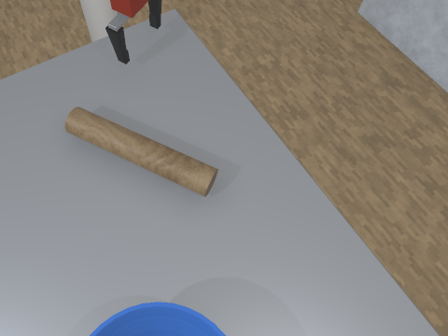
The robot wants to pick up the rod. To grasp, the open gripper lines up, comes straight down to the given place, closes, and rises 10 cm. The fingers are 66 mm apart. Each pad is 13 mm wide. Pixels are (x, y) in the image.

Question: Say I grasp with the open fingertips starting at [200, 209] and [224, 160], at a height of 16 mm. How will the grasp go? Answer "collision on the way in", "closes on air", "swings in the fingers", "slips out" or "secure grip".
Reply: secure grip
